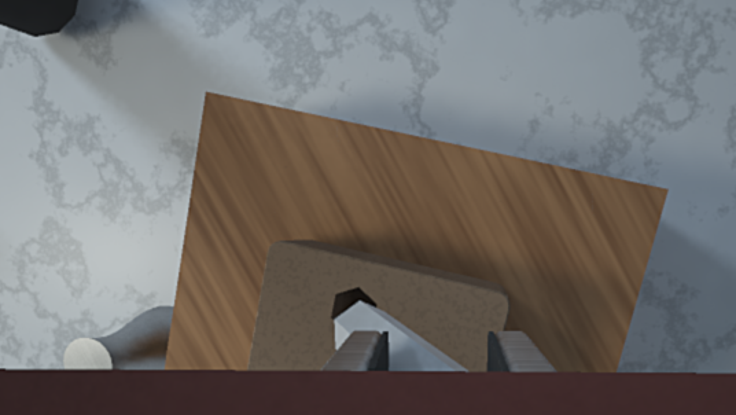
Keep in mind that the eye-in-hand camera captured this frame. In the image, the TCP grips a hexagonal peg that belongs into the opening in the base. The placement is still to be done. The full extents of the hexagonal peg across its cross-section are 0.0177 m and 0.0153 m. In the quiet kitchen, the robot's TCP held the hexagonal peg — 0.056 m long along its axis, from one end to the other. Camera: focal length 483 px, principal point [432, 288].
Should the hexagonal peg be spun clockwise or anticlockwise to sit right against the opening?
clockwise
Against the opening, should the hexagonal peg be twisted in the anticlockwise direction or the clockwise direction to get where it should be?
clockwise
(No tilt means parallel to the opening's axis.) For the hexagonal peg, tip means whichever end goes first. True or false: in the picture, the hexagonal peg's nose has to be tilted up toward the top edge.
False
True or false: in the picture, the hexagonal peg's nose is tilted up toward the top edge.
True
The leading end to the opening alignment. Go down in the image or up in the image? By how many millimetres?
1.6 mm down
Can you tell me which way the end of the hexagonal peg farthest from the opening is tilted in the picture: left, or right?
Right
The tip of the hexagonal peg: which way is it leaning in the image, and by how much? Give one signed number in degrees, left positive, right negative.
35°
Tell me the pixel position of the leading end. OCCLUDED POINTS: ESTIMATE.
[359, 328]
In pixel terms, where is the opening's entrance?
[353, 311]
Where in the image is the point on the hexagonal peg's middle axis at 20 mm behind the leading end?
[387, 353]
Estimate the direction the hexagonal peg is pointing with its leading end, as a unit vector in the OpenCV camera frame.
[-0.49, -0.25, 0.83]
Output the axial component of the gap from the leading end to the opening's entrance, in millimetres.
40.1
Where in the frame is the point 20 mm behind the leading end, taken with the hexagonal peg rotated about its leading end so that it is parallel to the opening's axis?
[338, 344]
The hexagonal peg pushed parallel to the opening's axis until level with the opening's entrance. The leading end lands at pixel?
[386, 307]
